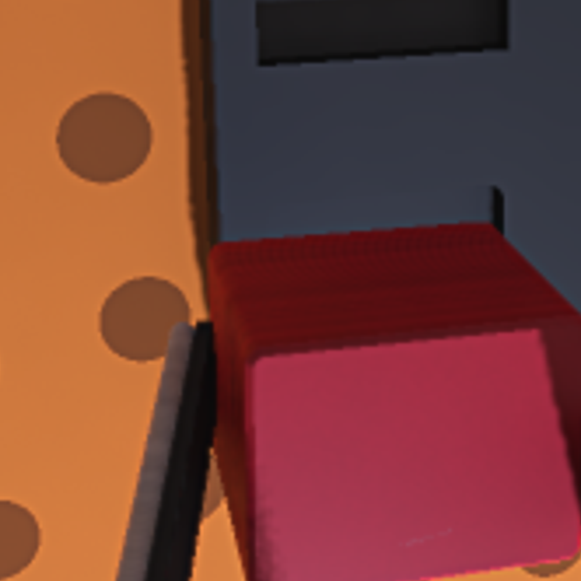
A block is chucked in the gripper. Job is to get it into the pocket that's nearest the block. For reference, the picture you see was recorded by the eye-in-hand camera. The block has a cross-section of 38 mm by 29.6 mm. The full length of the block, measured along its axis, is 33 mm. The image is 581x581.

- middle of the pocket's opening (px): (389, 285)
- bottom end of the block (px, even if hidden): (354, 336)
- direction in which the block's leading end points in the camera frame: [-0.24, -0.20, 0.95]
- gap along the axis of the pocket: 0.0355 m
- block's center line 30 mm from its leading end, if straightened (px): (417, 449)
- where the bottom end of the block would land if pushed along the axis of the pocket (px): (302, 243)

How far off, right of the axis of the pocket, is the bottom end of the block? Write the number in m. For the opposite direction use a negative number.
-0.0141

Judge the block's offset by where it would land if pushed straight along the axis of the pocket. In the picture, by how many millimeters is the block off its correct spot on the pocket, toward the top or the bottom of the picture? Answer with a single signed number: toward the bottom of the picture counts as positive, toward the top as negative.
-8.4 mm

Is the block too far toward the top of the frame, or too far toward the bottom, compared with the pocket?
Too far toward the top
